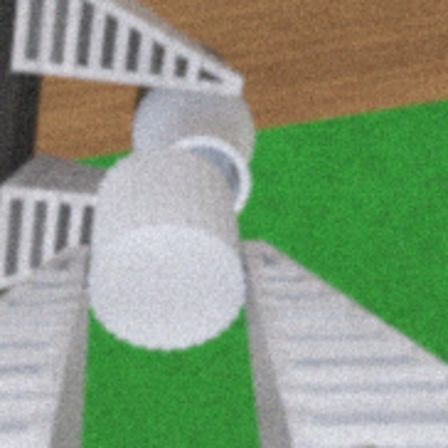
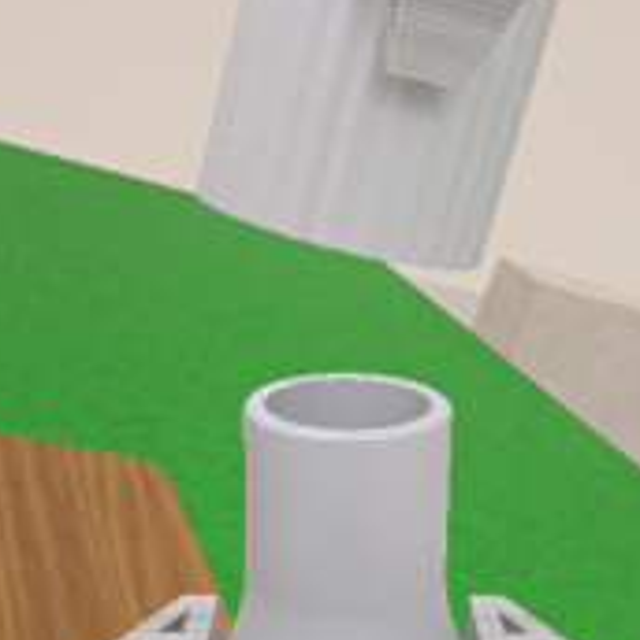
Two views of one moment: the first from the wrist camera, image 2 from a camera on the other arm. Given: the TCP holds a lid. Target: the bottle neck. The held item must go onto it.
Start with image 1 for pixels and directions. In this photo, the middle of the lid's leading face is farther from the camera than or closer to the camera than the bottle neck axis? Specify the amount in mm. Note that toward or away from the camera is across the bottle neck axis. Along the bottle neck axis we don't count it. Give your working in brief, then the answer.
Image 1: leading end at x=164, y=206, bottle neck at x=201, y=184
Image 2: leading end at x=338, y=228, bottle neck at x=347, y=402
Let g be the gap along the axis, d the offset away from image 1's camera, and s the offset to the right in image 1
s ≈ -7.2 mm
In image 1 it looks 2.8 mm out along the axis: 0.33 g + 0.94 d + 0.06 s = 2.8
In image 2 it looks 14.5 mm out along the axis: 0.95 g + 0.07 d + 0.3 s = 14.5
Solving: g = 17.7 mm, d = -2.8 mm
Answer: closer, 2.8 mm

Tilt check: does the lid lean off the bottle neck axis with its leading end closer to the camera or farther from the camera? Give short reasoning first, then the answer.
If it were straight, the lid would be seen about 21° from end-on
It's seen about 35° from end-on
Its tail end leans 35 - 21 = 14° farther from the camera, so its leading end points closer to the camera
Answer: closer
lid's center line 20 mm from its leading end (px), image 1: x=166, y=282
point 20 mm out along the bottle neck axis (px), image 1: x=207, y=222
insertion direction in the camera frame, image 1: [0.00, -0.23, 0.97]
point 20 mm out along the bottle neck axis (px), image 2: x=350, y=187
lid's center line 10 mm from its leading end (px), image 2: x=369, y=109
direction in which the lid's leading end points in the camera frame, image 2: [-0.25, 0.93, 0.26]
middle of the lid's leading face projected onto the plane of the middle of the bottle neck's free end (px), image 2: x=336, y=429
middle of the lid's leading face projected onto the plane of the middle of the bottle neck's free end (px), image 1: x=163, y=174

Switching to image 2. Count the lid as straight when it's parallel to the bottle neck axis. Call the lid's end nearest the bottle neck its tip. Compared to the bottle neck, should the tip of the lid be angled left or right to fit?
Right.

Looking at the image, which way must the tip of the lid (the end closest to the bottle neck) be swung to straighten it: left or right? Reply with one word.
right
